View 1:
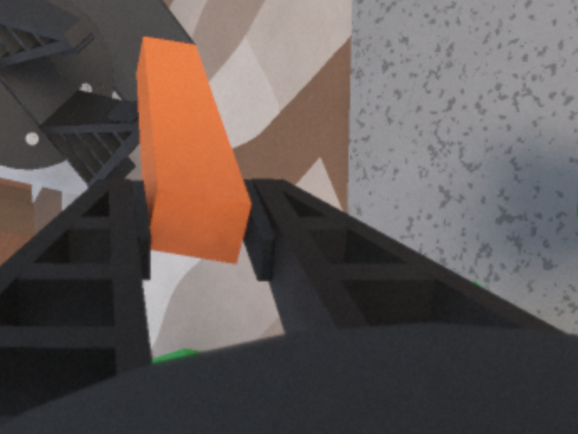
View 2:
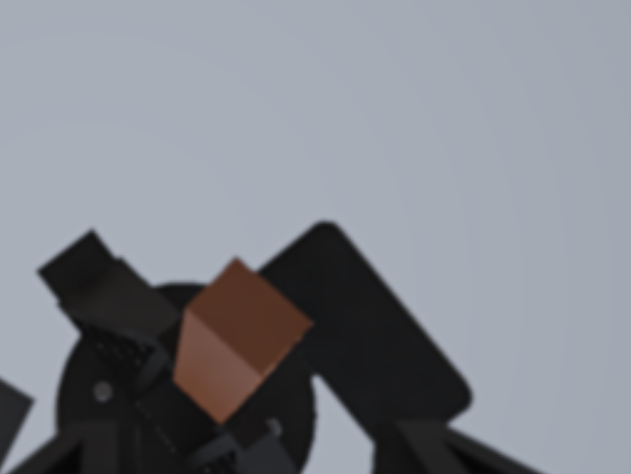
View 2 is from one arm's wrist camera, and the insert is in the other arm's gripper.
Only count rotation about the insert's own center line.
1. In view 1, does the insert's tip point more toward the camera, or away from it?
away
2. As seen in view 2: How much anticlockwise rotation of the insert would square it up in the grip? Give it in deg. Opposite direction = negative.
-9
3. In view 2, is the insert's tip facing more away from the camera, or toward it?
toward
